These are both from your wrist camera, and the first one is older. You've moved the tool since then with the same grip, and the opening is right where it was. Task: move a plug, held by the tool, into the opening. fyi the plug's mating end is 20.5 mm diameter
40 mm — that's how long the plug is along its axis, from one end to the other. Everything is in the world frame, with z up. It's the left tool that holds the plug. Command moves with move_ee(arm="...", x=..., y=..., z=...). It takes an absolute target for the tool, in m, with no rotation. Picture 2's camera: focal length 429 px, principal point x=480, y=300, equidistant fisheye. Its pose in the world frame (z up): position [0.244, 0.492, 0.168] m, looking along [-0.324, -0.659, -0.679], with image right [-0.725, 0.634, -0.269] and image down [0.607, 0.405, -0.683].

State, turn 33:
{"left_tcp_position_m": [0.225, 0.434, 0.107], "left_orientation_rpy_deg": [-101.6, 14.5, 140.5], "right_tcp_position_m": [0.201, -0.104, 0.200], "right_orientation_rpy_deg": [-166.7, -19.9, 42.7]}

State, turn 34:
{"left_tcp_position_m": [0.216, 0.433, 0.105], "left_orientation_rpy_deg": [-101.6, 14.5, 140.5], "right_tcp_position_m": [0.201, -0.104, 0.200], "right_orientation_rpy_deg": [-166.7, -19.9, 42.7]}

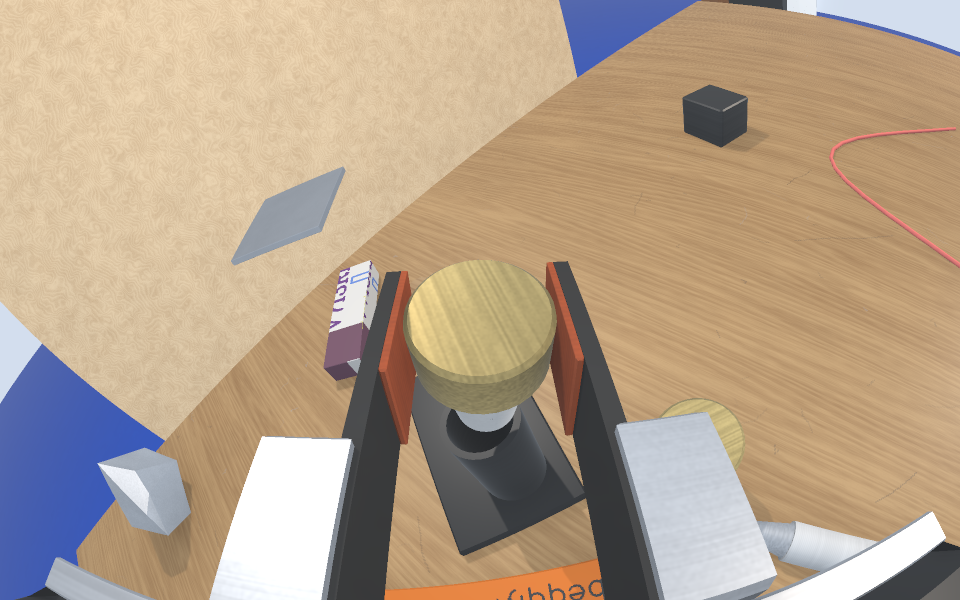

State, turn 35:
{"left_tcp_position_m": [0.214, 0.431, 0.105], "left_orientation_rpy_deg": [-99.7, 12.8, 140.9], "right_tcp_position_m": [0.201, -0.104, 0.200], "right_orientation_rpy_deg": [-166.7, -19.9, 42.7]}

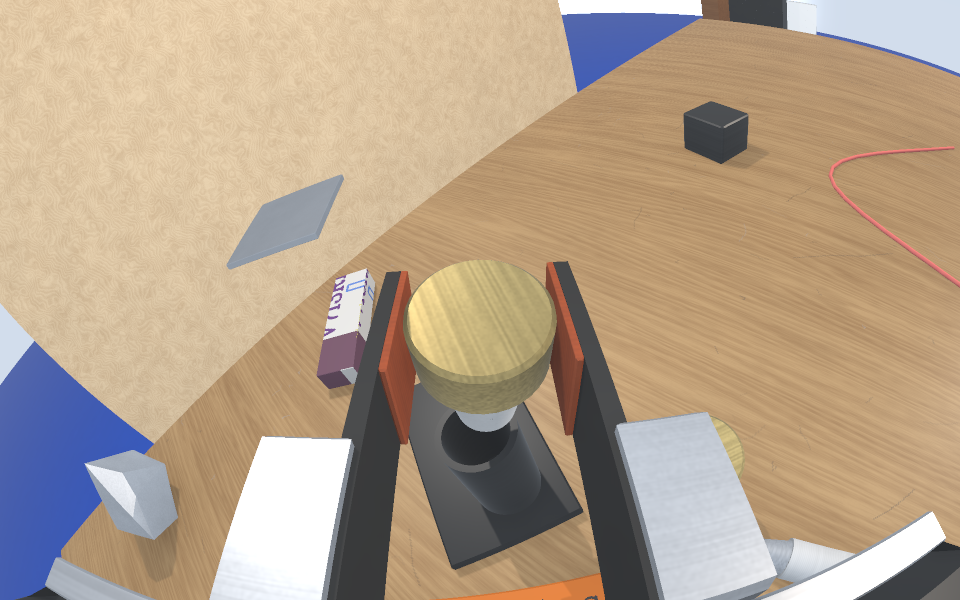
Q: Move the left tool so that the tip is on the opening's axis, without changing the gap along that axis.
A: move_ee(arm="left", x=0.220, y=0.427, z=0.105)
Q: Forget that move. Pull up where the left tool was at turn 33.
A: [0.225, 0.434, 0.107]
